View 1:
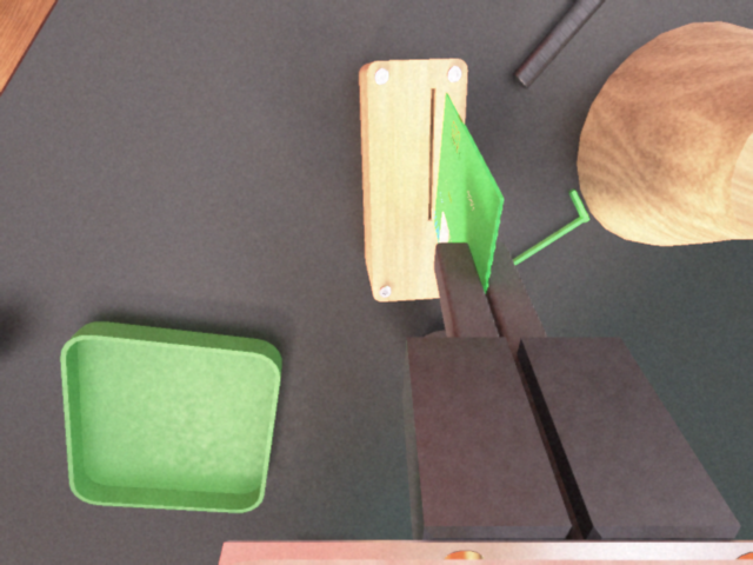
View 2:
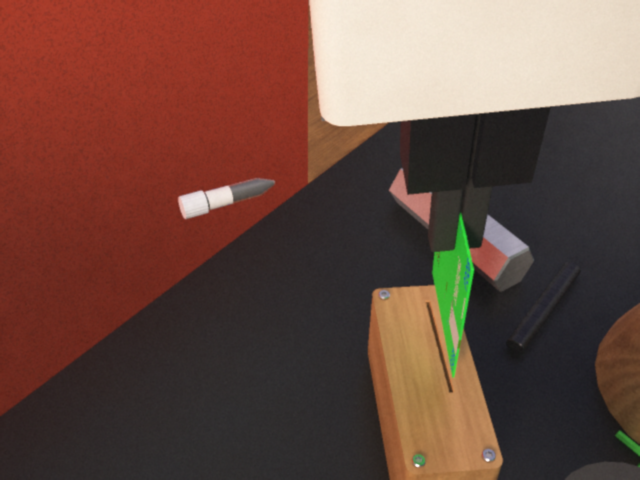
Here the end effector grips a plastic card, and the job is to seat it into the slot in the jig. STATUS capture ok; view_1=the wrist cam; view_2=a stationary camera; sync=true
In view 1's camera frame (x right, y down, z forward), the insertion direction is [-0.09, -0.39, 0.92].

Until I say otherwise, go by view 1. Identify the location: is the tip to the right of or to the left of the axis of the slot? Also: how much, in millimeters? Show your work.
Tip at (439, 163), slot at (431, 157)
Gap along the axis ≈ 14.3 mm
Pushed straight in, it lands at (432, 157)
Its miss has a component of 0.3 px right
Scale that way ≈ 2.32 px/mm
Offset = 0.3 / 2.32 = 0.1 mm
Answer: right, 0.1 mm

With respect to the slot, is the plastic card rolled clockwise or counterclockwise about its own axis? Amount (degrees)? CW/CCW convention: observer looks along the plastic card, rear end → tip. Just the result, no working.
clockwise, 1°

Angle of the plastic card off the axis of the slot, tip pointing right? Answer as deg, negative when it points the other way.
+5

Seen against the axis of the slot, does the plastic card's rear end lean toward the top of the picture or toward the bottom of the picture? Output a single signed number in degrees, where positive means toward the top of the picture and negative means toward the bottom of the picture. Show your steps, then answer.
Tip at (439, 163)
50 mm back along its center line: (460, 226)
If it were straight, that would be at (478, 192)
The difference has a component of 34.7 px toward the bottom of the picture
At about 3.24 px/mm, that's 34.7 / 3.24 = 10.7 mm
Its rear end leans asin(10.7 / 50) = 12° that way, so its tip points toward the top of the picture
Answer: -12
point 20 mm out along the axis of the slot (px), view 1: (442, 166)
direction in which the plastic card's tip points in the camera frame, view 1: [0.00, -0.58, 0.81]
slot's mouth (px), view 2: (438, 343)
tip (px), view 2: (442, 323)
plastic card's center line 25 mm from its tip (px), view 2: (446, 294)
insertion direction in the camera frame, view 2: [-0.02, 0.74, 0.67]
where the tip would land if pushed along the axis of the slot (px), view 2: (439, 343)

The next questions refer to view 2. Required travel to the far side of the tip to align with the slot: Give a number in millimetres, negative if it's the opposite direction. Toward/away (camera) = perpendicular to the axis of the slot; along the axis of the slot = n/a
-0.1

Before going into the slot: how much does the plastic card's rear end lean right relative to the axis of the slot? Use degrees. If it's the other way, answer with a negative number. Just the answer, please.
-1
